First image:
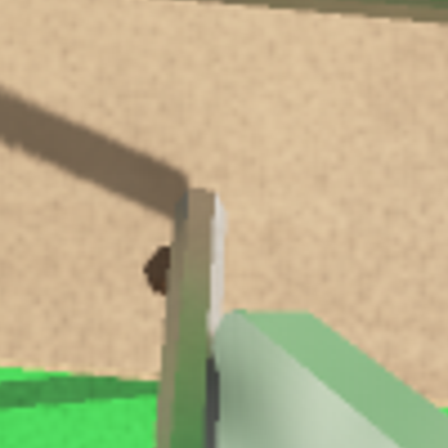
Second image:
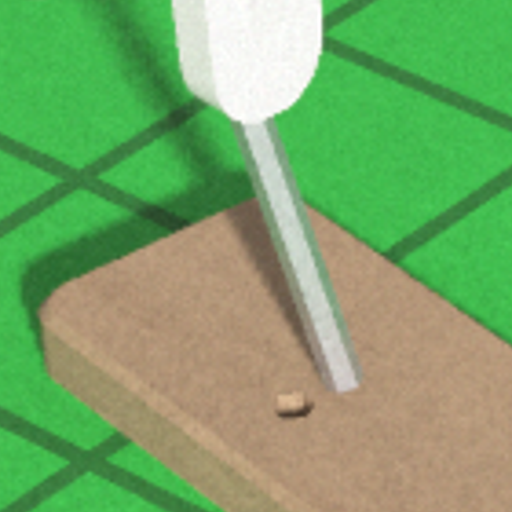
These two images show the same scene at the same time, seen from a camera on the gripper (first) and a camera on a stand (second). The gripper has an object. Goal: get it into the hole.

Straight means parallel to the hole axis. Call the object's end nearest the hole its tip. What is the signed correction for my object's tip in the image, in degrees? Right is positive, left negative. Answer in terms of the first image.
-15.4°
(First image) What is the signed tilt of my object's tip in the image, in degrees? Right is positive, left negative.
15.4°
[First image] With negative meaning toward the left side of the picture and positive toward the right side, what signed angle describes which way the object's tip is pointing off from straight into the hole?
+15.4°
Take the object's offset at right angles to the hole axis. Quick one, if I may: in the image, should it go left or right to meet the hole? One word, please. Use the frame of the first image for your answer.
left
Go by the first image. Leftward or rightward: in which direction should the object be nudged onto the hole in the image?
Leftward
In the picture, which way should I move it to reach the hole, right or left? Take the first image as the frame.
left
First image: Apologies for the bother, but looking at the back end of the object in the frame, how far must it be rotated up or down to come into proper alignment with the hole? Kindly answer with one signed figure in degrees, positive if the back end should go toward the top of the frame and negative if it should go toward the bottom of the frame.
+5.4°
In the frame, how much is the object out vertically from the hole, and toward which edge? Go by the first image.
4.5 mm, toward the top edge
